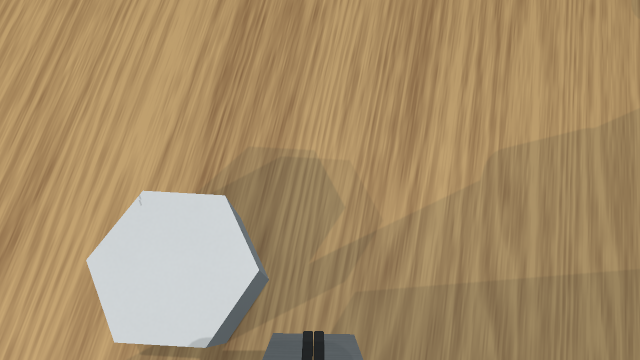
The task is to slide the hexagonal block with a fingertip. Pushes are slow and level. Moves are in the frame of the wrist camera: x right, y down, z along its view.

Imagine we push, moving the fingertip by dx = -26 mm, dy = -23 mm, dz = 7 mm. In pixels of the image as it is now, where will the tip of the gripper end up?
(216, 255)

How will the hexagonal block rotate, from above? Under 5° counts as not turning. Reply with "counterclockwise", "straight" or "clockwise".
counterclockwise
